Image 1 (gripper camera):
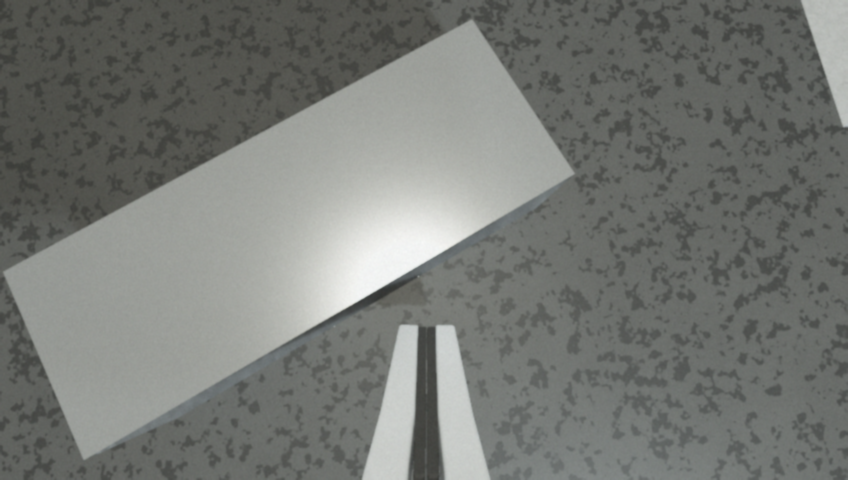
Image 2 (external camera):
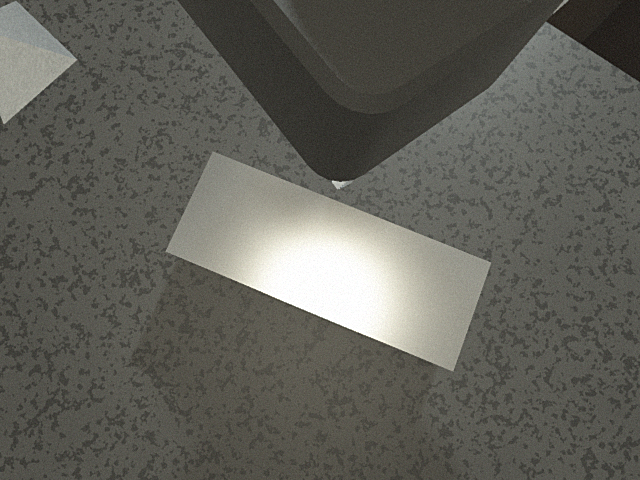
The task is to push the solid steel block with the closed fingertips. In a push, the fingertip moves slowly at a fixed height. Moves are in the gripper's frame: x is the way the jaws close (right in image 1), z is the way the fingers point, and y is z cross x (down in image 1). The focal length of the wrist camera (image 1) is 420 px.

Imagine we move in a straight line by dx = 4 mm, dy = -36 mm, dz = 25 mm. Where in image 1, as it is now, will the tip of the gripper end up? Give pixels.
[442, 170]

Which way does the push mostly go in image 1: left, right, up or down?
up

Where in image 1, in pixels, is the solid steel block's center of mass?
[313, 234]

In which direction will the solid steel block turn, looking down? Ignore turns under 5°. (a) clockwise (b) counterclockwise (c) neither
b
